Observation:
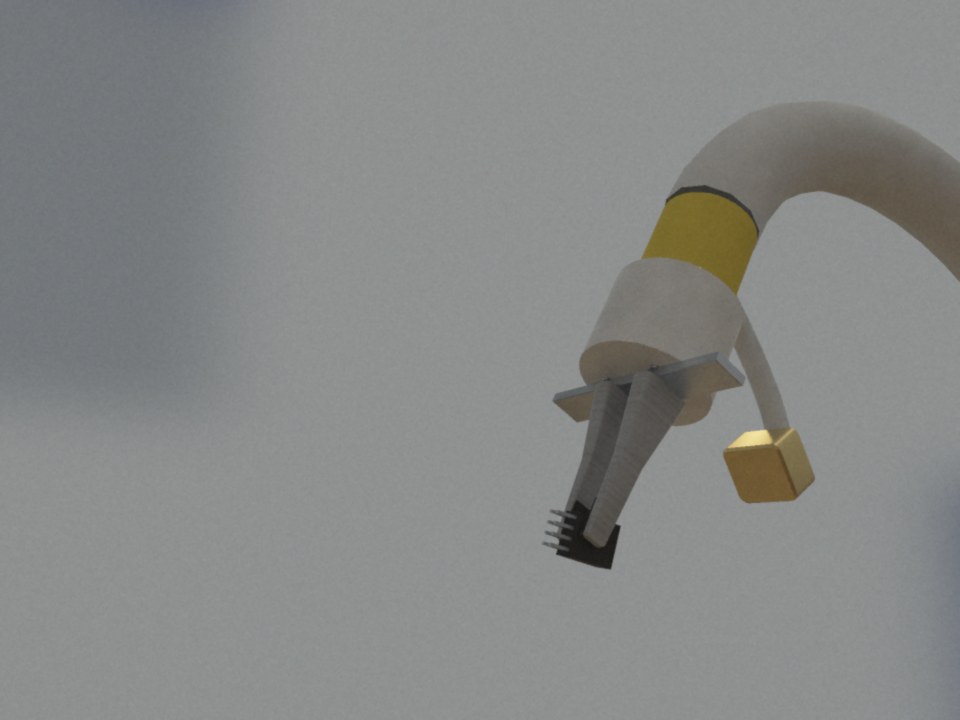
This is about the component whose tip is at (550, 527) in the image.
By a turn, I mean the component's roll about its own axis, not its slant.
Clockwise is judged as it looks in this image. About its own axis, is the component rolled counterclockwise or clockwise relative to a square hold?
clockwise
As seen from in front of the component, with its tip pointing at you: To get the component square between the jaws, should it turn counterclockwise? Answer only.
yes
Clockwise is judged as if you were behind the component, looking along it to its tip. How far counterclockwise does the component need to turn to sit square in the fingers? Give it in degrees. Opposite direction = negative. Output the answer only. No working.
-9
